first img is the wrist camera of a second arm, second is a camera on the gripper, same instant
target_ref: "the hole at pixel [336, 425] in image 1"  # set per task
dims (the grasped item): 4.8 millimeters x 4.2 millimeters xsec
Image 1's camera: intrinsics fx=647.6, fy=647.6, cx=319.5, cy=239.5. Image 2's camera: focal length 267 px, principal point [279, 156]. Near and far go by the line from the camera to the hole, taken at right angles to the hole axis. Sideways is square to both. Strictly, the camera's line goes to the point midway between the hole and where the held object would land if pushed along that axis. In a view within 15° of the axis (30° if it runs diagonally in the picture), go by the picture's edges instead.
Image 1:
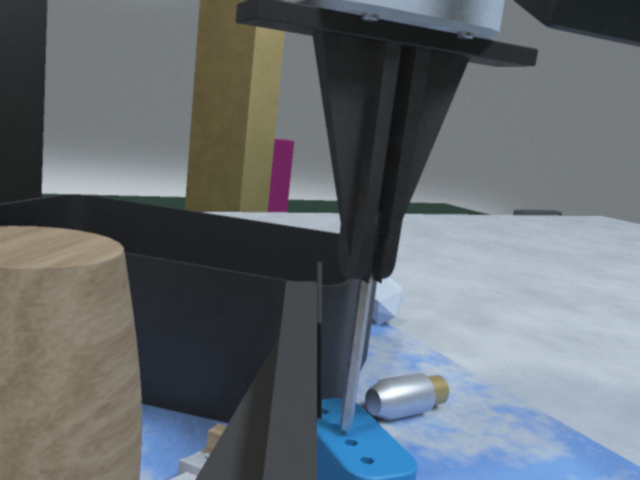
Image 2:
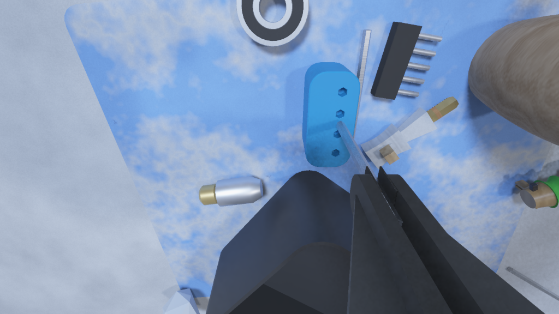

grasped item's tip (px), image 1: [345, 428]
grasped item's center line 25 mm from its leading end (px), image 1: [354, 363]
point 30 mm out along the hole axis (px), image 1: [345, 349]
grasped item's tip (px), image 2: [340, 124]
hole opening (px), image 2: [337, 134]
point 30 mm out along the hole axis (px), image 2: [350, 160]
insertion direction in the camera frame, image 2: [0.00, -0.48, 0.88]
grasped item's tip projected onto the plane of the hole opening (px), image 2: [339, 122]
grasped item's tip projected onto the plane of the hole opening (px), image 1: [344, 435]

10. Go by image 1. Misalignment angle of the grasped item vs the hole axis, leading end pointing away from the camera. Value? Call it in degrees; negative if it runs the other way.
0

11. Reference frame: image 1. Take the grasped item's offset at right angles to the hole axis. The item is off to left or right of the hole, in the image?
Right

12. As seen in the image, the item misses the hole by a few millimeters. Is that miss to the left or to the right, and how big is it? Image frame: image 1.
To the right, 3 mm

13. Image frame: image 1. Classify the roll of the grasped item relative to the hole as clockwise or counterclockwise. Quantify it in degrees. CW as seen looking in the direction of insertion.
Can't tell exactly from this view: somewhere between 5° clockwise and 23° counterclockwise. I'd look again from closer, or from another side.

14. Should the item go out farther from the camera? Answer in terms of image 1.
Yes

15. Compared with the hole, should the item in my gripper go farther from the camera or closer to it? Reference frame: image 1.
It should go farther from the camera.

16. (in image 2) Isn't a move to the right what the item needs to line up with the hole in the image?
No

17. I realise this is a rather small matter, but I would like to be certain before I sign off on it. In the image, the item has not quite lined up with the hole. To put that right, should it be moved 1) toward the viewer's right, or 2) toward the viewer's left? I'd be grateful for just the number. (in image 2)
2
